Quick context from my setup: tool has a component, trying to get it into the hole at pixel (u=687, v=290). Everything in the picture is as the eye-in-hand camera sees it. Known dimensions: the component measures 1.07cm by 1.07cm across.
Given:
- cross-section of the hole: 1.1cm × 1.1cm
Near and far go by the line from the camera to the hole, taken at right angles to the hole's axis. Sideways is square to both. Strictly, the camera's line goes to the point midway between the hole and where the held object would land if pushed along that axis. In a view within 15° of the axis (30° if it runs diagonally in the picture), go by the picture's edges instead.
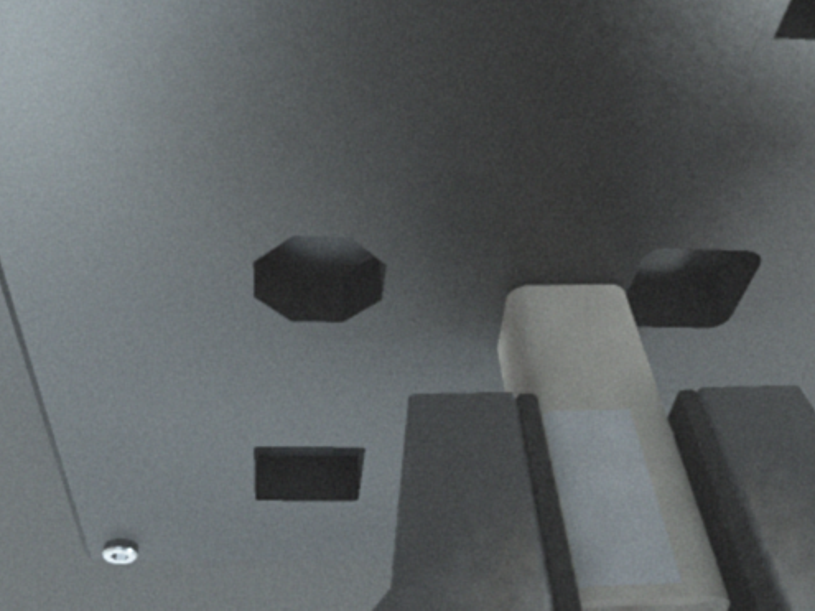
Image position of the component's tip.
(558, 320)
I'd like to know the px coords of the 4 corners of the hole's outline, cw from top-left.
(646, 247), (768, 251), (724, 328), (613, 326)
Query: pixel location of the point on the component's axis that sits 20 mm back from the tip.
(614, 541)
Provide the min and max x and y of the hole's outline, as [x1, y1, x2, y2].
[613, 247, 768, 328]
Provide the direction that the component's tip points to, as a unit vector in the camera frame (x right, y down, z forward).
[-0.04, -0.63, 0.78]
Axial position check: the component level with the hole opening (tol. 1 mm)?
Yes
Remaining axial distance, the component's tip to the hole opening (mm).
0.2 mm
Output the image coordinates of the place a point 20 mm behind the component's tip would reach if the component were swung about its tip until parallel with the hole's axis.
(614, 541)
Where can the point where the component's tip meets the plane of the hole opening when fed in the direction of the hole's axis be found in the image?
(558, 319)
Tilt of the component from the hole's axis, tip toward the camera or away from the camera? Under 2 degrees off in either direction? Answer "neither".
neither
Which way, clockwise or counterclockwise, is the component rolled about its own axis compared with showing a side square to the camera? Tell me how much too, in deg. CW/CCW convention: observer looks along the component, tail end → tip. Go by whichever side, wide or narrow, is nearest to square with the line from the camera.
Clockwise, 17 degrees
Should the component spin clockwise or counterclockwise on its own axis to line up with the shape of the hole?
Clockwise
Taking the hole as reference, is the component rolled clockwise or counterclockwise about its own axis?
Counterclockwise
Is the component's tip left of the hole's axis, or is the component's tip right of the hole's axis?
Left
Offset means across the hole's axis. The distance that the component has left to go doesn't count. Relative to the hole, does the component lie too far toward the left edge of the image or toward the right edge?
It lies too far toward the left edge.
